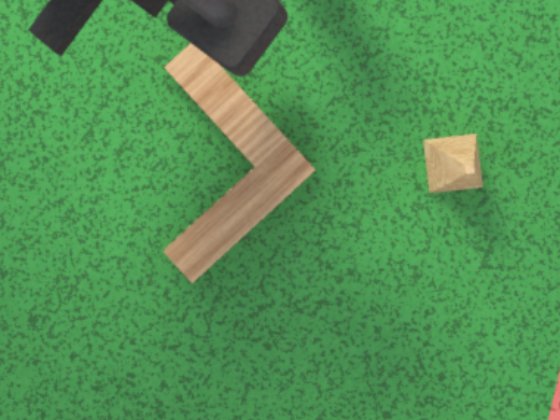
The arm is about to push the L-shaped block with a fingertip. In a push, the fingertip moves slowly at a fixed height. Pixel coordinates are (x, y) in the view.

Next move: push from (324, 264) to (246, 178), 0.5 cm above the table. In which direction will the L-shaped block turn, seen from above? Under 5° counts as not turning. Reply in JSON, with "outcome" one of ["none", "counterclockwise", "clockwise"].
{"outcome": "none"}
